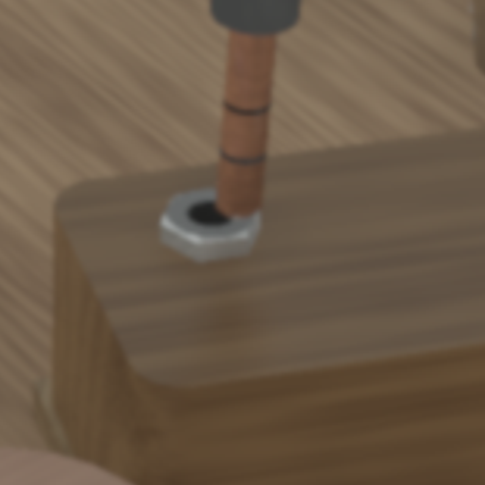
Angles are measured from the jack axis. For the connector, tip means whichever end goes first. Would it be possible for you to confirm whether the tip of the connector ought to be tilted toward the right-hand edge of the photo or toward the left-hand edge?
It ought to be tilted toward the right-hand edge.

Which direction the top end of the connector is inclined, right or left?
It is inclined to the right.

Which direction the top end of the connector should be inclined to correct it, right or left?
It should be inclined to the left.

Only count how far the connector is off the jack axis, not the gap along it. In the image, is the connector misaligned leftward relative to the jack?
No

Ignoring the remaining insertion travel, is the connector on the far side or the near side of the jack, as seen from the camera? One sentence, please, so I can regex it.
It is on the near side.

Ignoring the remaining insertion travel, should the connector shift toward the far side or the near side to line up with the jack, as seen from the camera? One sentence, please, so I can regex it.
It should shift toward the far side.

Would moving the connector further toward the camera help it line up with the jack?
No
